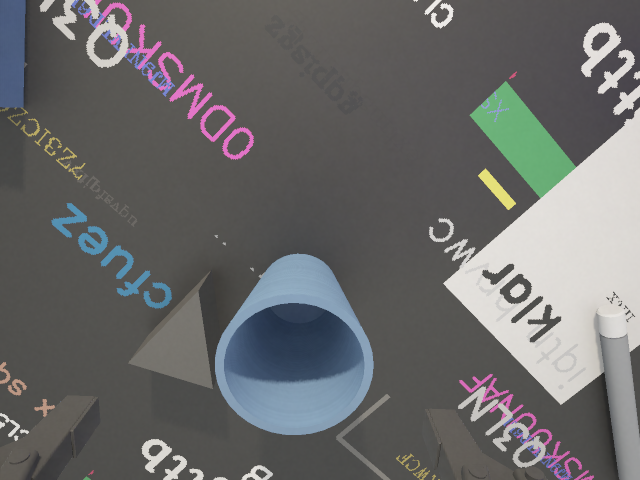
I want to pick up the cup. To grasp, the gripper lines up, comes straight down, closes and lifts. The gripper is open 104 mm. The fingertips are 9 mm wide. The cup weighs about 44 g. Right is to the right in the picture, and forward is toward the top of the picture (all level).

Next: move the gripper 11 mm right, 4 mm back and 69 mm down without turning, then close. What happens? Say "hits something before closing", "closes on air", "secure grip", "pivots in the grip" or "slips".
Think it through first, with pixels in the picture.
Open fingertips: (190, 324) and (410, 334)
Their height above the table: 42 mm
Way in: clear.
The fingers overlap it by 38 mm from their tips.
Width at the pads: 59 mm
Once gripped, the pads press on it about 10° from head-on.
Weight: about 44 g
Center of mass: (297, 320), 3 mm horizontally from the middle of where it's gripped
The pads can hold that.
Answer: secure grip

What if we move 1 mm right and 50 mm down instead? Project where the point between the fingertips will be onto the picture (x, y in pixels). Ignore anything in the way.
(277, 340)

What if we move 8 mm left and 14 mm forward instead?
(235, 377)
